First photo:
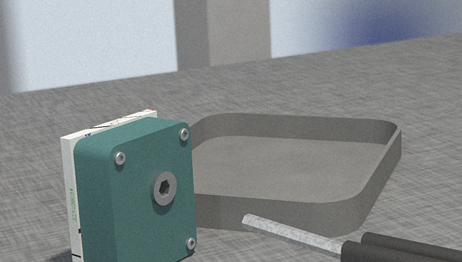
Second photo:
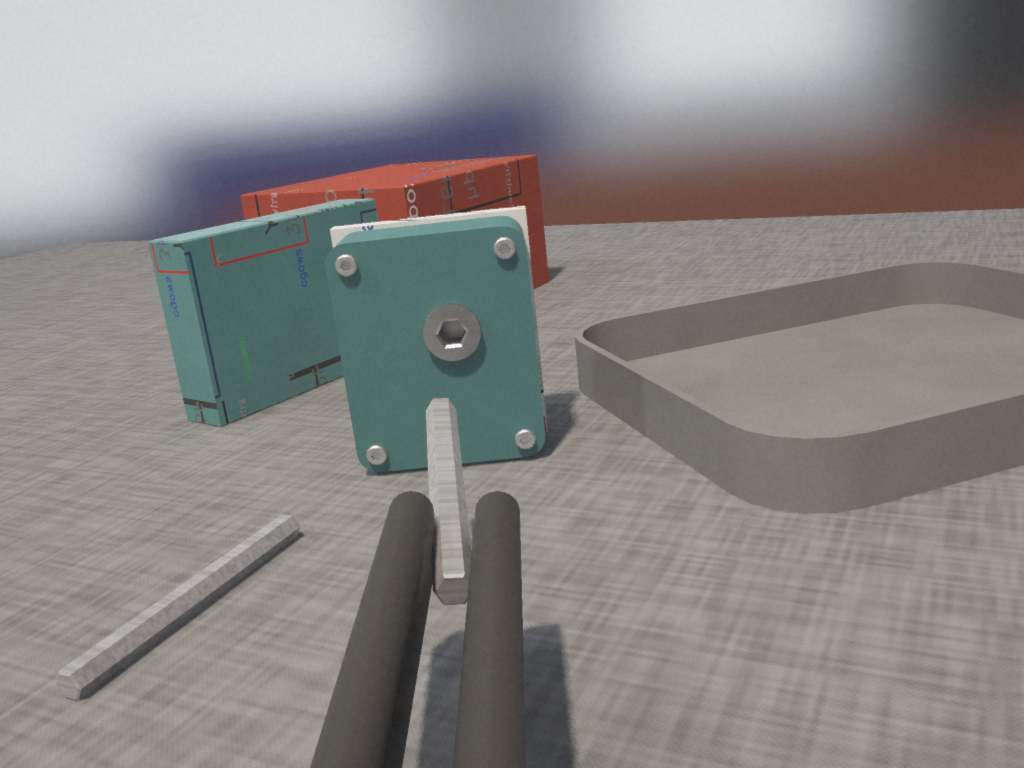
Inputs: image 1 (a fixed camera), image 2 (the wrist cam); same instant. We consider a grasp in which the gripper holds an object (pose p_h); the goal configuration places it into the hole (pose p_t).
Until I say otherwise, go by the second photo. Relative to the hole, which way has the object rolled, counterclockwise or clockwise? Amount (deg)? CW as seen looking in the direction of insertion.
Clockwise, 6 degrees
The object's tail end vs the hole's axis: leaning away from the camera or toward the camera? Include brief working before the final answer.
If it were straight, the object would be seen about 19° from end-on
It's seen about 25° from end-on
Its tail end leans 25 - 19 = 6° away from the camera, so its tip points toward the camera
Answer: Away
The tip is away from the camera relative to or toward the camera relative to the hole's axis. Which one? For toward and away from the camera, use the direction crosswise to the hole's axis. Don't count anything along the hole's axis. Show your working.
The second photo: tip at (440, 409), hole at (451, 333)
The first photo: tip at (245, 220), hole at (165, 188)
Let g be the gap along the axis, d the offset away from the second photo's camera, and s the offset to the right in the second photo
s ≈ 0.3 mm
In the second photo it looks 16.6 mm out along the axis: 0.25 g + 0.97 d = 16.6
In the first photo it looks 34.4 mm out along the axis: 0.76 g + 0.1 d + 0.64 s = 34.4
Solving: g = 44.3 mm, d = 5.7 mm
Answer: Away
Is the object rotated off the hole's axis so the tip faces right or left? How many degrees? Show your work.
Tip at (440, 409)
50 mm back along its center line: (450, 533)
If it were straight, that would be at (425, 507)
The difference has a component of 28.8 px right
At about 6.01 px/mm, that's 28.8 / 6.01 = 4.8 mm
Its tail end leans asin(4.8 / 50) = 6° that way, so its tip points left
Answer: Left, 6 degrees
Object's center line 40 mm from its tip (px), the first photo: (332, 248)
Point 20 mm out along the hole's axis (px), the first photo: (200, 196)
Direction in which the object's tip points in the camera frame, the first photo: [-0.83, -0.21, 0.51]
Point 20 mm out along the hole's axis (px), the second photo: (448, 354)
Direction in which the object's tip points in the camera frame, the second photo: [-0.10, -0.40, 0.91]
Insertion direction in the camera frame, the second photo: [-0.02, -0.30, 0.95]
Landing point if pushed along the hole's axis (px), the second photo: (449, 354)
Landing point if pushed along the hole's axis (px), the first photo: (164, 201)
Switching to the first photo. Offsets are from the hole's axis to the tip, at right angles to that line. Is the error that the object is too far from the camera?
Yes
